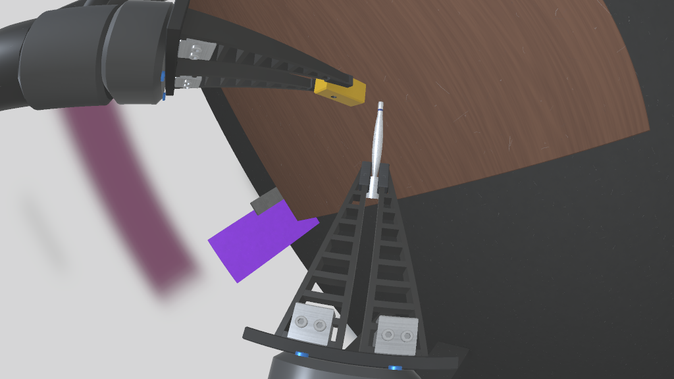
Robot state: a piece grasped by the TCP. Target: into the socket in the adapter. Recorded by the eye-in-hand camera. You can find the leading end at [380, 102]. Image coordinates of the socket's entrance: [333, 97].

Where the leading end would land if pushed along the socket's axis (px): [381, 98]
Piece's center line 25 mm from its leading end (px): [378, 137]

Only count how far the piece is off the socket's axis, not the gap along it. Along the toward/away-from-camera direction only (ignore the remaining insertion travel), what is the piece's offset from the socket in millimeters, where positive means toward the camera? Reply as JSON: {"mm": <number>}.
{"mm": 6}

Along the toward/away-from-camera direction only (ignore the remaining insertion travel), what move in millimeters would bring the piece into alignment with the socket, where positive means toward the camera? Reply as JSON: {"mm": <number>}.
{"mm": -6}
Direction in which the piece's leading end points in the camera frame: [0.11, -0.99, 0.00]
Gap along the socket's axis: 3 mm
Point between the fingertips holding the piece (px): [375, 166]

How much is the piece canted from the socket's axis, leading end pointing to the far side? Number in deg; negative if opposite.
0.0
